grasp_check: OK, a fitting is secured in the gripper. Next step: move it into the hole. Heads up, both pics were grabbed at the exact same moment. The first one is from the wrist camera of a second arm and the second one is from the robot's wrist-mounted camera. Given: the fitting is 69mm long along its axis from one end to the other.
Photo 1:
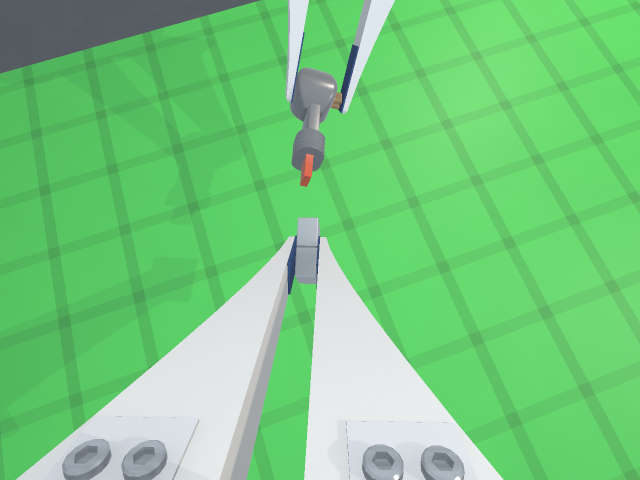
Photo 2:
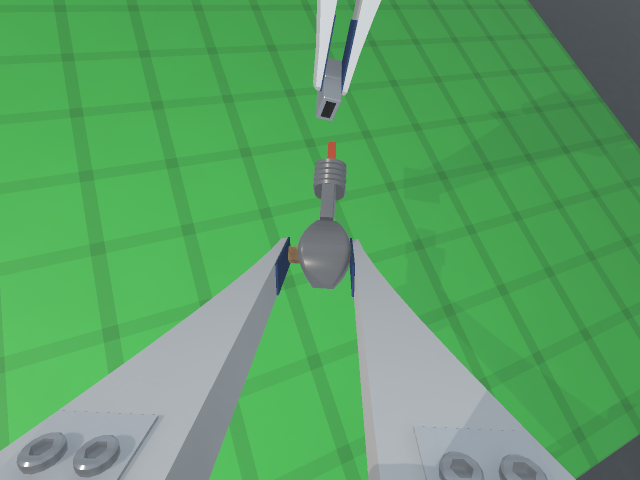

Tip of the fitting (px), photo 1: [305, 181]
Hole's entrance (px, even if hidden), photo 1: [309, 223]
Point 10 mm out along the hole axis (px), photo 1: [310, 204]
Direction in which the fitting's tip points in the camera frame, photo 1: [-0.06, 0.92, -0.38]
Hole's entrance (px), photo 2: [328, 109]
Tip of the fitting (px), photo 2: [332, 147]
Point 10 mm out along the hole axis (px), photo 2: [327, 125]
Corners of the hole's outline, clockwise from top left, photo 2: [326, 101], [335, 103], [329, 117], [321, 116]
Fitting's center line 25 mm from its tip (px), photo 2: [329, 193]
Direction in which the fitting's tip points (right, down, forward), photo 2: [0.07, -0.95, 0.29]
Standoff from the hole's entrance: 22 mm
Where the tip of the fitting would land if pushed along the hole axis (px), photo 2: [333, 111]
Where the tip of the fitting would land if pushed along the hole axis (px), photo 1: [303, 223]

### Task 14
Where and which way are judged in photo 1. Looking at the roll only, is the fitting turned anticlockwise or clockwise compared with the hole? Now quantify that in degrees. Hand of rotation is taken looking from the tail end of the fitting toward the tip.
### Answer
17.5° anticlockwise

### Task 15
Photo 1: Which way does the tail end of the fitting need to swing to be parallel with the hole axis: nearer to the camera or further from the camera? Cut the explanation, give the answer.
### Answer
Nearer

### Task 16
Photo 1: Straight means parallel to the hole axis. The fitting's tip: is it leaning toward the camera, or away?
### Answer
toward

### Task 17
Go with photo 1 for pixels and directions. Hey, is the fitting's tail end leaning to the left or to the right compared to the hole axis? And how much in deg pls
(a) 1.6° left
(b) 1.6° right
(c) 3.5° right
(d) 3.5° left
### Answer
b

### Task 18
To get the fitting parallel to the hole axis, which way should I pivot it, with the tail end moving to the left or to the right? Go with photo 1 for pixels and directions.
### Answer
Left

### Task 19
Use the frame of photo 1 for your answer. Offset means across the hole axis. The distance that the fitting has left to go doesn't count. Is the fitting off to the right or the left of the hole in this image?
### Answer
The left

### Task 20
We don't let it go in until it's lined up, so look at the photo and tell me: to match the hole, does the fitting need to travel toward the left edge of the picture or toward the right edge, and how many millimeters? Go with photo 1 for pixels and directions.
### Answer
Toward the right edge, 3 mm

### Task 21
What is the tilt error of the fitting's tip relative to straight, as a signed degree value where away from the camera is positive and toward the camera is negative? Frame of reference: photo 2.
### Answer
-3.3°

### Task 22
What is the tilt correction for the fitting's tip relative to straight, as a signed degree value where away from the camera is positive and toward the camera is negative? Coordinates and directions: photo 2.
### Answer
+3.3°
